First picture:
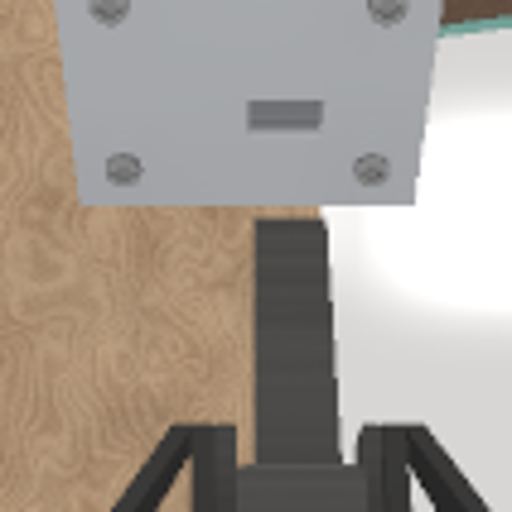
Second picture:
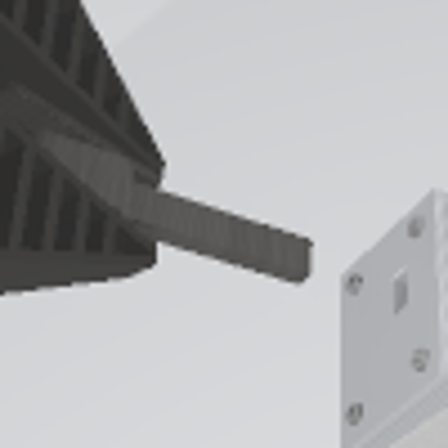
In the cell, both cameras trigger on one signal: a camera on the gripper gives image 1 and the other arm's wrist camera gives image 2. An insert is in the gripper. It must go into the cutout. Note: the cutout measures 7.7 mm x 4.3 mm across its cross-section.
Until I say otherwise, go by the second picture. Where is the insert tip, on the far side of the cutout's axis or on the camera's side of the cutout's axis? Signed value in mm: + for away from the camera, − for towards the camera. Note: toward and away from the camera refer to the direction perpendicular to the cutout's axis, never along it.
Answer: 0.0
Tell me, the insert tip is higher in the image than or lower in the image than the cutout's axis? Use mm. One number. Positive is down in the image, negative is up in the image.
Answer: 0.0
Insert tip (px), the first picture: (289, 230)
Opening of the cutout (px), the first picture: (285, 118)
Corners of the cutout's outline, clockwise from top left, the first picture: (249, 102), (321, 102), (319, 134), (249, 134)
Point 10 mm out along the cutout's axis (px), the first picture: (287, 178)
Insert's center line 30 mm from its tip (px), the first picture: (297, 467)
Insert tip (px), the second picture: (307, 262)
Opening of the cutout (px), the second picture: (398, 291)
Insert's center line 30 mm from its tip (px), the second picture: (136, 208)
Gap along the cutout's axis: 18.2 mm
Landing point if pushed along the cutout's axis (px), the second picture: (398, 291)
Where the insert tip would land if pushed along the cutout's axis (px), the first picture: (285, 118)
